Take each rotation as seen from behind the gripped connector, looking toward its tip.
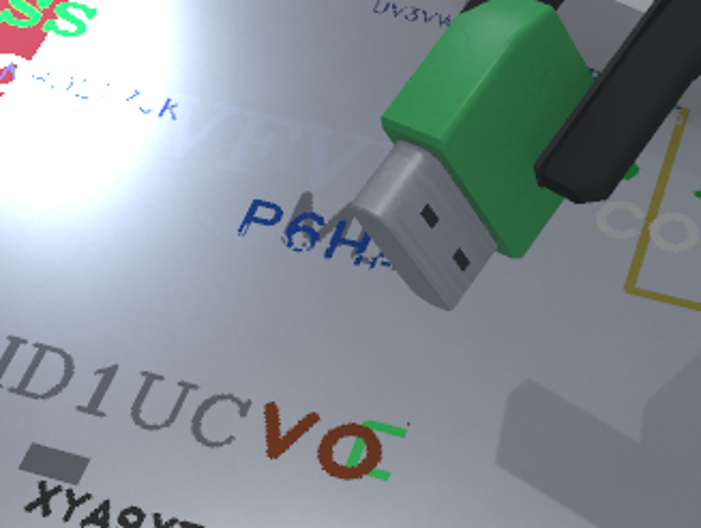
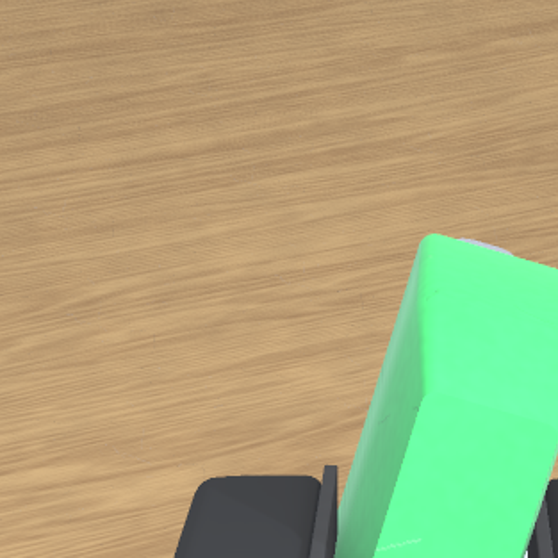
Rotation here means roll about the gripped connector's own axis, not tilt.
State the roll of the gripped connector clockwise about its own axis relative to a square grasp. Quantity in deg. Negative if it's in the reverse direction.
+16
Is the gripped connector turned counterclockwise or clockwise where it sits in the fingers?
clockwise
